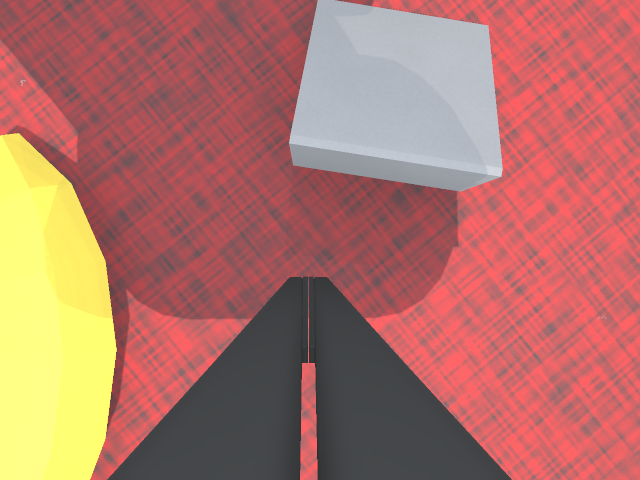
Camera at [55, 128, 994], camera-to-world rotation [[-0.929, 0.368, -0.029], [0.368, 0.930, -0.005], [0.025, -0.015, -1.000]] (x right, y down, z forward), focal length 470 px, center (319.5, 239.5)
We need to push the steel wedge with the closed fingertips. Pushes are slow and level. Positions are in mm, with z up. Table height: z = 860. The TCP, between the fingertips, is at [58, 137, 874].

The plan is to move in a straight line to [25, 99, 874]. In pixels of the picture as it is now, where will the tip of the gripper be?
[374, 99]

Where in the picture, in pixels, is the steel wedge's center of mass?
[392, 109]

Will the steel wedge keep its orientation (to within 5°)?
No.
